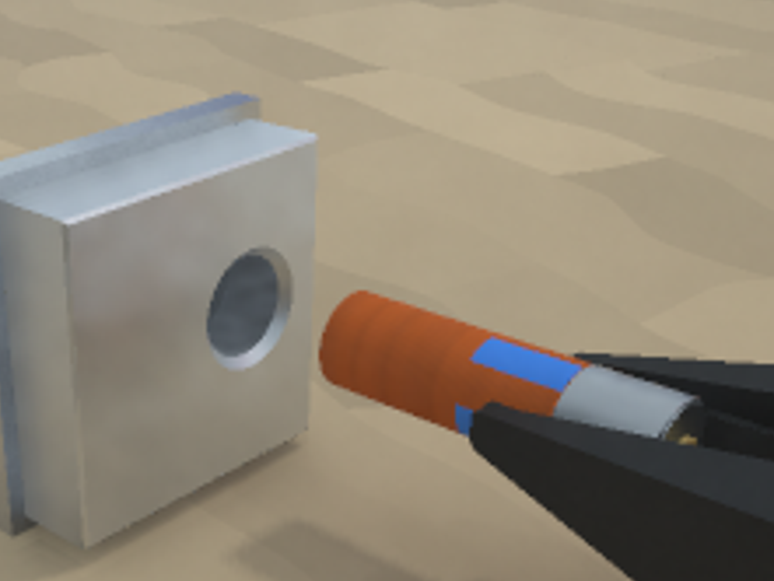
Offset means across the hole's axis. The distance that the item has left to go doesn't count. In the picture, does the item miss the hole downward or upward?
It misses upward in the picture.
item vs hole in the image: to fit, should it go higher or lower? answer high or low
low
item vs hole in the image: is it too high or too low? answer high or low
high
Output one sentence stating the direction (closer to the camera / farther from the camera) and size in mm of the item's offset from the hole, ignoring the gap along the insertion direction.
The item is 1.5 mm farther from the camera.
